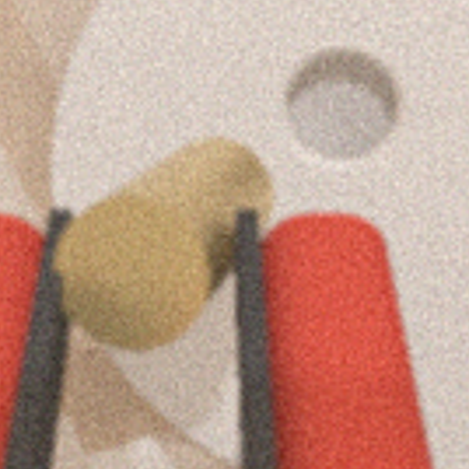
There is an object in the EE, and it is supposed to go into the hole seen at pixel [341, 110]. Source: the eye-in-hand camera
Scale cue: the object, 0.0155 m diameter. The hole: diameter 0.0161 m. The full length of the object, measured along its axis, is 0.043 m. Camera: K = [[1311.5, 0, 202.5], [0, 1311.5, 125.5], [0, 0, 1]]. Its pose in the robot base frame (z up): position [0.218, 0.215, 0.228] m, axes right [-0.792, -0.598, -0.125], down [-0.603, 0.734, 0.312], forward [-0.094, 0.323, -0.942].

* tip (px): (215, 196)
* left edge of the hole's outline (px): (286, 99)
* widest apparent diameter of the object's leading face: 119 px
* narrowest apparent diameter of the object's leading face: 114 px
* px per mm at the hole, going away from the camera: 6.6
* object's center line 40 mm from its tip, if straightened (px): (169, 340)
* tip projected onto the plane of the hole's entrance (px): (235, 136)

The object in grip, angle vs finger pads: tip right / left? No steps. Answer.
right

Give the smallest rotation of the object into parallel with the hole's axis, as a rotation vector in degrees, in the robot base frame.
[-6, -10, 0]

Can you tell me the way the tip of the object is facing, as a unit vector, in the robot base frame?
[-0.18, 0.10, -0.98]

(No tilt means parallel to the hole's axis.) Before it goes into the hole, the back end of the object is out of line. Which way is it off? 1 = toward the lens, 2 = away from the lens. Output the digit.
1

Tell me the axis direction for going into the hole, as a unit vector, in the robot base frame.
[0.00, 0.00, -1.00]

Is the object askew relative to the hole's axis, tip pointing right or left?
right

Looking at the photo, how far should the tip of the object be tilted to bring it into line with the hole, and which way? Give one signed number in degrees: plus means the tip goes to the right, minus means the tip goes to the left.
-6°

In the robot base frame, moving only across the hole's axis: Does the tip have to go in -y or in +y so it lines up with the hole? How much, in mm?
-y, 12.9 mm

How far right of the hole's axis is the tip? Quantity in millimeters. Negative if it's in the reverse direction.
-14.3

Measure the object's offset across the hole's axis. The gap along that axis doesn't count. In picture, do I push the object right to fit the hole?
Yes

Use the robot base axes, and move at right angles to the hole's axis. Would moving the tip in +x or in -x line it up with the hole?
-x

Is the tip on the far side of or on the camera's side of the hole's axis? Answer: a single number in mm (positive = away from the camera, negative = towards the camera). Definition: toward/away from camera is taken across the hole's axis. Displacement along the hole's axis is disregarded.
+7.2
